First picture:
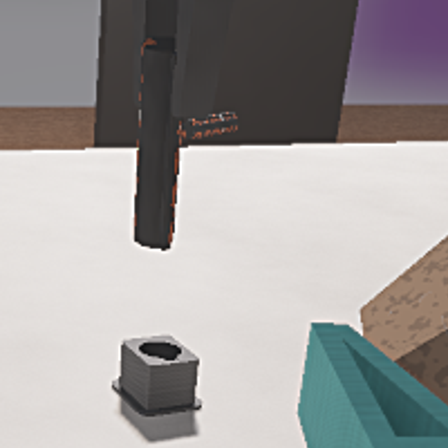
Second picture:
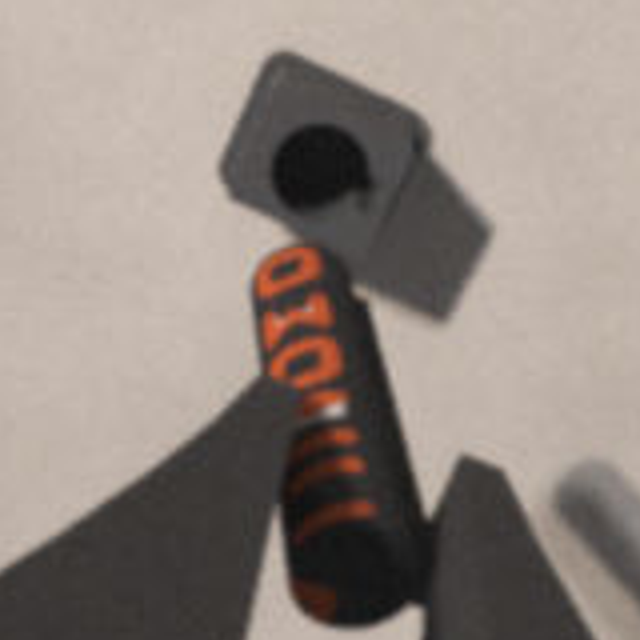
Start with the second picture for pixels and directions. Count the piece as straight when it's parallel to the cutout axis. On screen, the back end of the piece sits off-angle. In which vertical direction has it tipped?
Down

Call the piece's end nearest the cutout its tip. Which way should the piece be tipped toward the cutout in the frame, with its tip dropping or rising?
dropping

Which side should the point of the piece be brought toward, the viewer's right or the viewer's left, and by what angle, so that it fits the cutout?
The viewer's right, 6°

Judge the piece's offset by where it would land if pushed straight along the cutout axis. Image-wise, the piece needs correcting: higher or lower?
Higher

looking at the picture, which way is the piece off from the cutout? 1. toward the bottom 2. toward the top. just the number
1

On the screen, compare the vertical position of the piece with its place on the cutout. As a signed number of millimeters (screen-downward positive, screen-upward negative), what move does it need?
-5.1 mm

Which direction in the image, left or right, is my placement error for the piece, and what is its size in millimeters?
Left, 1.5 mm

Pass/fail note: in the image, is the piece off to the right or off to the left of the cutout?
Off to the left

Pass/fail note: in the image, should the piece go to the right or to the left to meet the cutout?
To the right
